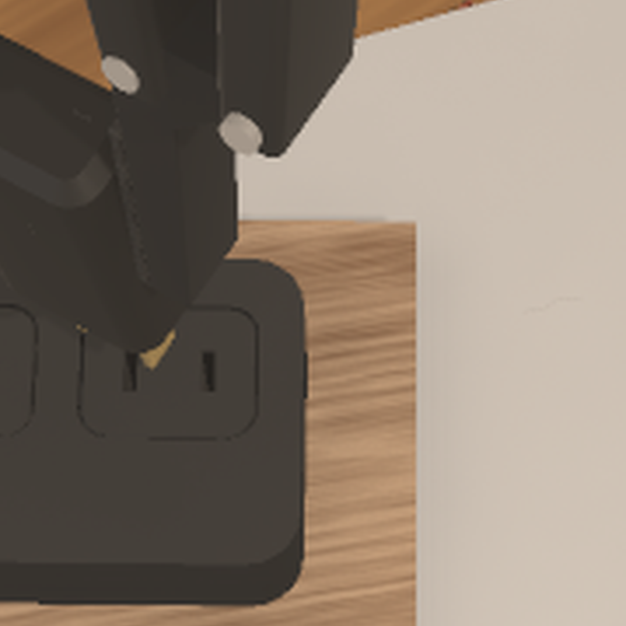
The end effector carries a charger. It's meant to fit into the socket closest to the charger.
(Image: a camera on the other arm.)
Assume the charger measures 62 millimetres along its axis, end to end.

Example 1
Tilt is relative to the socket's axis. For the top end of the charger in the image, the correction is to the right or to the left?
right
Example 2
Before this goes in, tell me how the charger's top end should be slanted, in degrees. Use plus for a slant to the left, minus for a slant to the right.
-5°
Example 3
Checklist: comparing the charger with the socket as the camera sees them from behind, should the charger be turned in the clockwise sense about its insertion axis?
No
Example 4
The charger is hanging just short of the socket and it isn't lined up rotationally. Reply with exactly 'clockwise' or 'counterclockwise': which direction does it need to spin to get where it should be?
counterclockwise
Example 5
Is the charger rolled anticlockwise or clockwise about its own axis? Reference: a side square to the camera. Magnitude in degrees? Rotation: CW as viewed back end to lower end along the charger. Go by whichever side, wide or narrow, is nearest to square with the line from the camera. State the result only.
34° anticlockwise
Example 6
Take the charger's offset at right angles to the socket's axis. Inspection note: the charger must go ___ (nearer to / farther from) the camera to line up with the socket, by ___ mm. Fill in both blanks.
Nearer to, 1.8 mm
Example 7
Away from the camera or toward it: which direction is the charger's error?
Away from the camera.
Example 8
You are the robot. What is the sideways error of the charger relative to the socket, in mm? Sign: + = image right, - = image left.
-5.2 mm
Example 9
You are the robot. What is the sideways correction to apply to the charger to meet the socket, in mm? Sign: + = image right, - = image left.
+5.2 mm
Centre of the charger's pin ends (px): [126, 333]
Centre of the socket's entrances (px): [169, 371]
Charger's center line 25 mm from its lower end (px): [90, 255]
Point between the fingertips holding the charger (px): [75, 196]
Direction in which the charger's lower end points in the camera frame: [0.09, 0.21, 0.97]
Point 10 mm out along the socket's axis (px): [162, 342]
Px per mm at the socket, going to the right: 6.1
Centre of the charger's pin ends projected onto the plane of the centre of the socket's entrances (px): [135, 368]
